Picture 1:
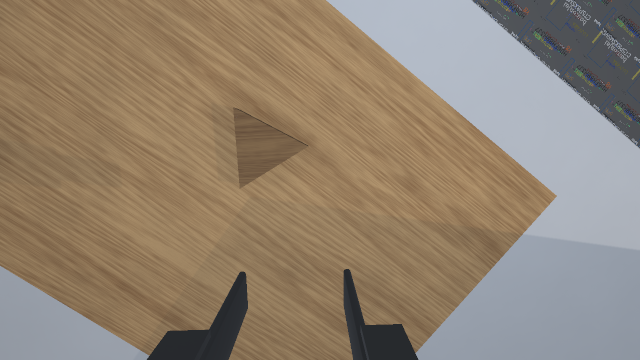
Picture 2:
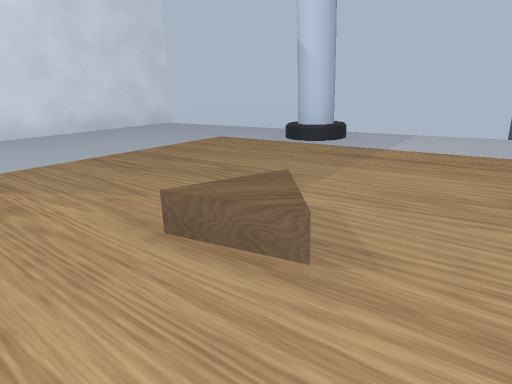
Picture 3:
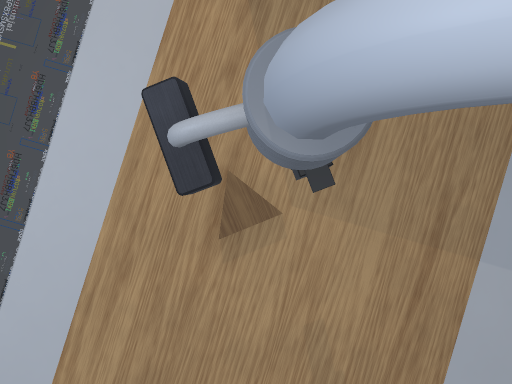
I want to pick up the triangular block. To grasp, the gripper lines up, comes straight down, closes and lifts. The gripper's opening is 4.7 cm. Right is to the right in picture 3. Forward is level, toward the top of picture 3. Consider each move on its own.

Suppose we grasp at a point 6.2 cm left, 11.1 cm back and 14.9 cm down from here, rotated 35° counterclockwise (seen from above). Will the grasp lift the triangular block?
No.

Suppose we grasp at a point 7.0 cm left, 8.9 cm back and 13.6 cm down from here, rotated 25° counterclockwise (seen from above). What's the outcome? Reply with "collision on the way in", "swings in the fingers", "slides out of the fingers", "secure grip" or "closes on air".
closes on air

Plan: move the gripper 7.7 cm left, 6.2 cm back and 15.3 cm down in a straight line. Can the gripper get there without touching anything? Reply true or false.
false

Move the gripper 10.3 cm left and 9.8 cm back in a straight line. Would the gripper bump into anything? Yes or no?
No

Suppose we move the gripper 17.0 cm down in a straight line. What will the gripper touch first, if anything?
The table
